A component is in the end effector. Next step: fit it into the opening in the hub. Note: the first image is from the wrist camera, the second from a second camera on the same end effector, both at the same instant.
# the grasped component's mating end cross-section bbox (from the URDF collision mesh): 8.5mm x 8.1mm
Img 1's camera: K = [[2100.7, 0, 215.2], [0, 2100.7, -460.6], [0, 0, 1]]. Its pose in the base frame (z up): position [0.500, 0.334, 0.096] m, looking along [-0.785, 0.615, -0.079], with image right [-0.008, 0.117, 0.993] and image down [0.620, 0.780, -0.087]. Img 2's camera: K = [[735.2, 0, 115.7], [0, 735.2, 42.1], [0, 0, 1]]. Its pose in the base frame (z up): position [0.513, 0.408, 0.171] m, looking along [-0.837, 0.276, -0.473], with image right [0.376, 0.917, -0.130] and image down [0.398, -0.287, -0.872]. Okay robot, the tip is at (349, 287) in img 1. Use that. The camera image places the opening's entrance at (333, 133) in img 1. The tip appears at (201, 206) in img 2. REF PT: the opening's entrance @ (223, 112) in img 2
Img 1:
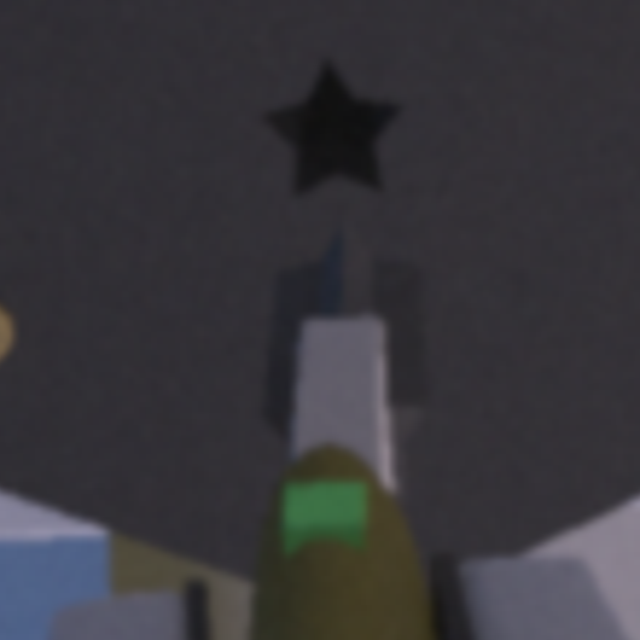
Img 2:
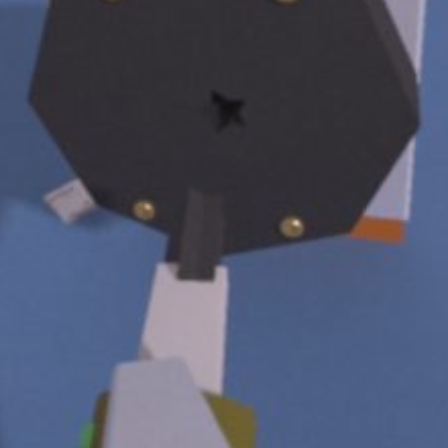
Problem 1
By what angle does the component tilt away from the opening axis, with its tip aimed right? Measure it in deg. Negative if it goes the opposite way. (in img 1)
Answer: -1
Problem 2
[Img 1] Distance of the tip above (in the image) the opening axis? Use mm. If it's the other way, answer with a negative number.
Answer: -2
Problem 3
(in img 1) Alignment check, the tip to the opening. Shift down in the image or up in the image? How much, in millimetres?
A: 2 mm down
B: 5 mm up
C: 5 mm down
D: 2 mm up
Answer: D
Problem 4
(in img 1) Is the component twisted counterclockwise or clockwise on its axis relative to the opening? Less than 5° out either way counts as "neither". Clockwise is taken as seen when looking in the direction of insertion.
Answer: neither
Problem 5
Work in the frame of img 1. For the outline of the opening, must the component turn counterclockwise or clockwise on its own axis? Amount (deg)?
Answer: 1° counterclockwise
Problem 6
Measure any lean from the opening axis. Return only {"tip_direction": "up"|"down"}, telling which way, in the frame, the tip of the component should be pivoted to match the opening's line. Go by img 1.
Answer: {"tip_direction": "down"}
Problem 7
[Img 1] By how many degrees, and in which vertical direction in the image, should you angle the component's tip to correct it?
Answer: 6° down
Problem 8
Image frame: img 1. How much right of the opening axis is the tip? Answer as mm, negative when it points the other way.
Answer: 2
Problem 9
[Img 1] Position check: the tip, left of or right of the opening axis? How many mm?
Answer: 2 mm right
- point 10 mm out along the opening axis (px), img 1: (329, 171)
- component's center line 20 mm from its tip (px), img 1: (347, 466)
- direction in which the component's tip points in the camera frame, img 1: [0.07, -0.09, 0.99]
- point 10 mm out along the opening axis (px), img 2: (213, 143)
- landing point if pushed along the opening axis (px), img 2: (231, 106)
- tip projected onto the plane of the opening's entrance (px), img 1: (356, 157)
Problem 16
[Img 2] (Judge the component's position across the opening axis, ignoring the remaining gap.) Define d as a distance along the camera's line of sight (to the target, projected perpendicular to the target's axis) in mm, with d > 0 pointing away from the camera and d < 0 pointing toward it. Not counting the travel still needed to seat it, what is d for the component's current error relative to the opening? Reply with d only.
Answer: -2
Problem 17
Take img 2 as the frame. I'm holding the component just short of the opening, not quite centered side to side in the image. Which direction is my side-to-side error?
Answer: Rightward.
